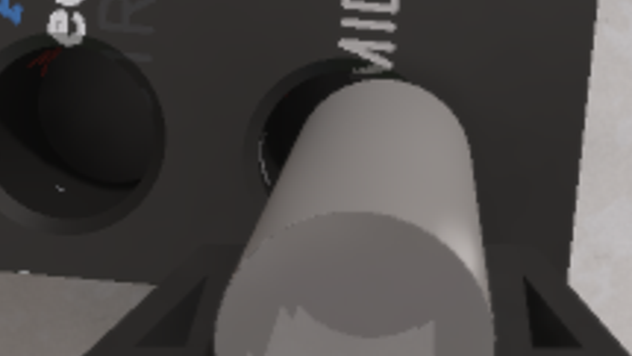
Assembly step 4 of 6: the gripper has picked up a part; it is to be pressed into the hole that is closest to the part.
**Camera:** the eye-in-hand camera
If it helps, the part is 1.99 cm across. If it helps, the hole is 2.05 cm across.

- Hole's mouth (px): (344, 160)
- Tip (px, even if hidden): (382, 165)
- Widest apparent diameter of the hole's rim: 176 px
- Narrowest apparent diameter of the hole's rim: 172 px
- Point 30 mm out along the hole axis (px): (328, 203)
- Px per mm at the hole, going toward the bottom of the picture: 8.5
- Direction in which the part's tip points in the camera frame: [-0.02, -0.22, 0.97]
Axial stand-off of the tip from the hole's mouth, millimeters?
Hard to tell when looking along the axis: about 0 to 18 mm. A look from the side would help.
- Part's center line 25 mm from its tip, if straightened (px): (375, 203)
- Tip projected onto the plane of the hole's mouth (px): (384, 157)
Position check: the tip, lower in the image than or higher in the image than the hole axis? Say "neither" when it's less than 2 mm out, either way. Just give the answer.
neither
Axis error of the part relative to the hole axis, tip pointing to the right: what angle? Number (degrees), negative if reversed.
0
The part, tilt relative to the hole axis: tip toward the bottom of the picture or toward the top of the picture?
Up
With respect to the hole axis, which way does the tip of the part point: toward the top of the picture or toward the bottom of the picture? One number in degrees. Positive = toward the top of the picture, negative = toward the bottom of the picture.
3
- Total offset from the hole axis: 4.7 mm
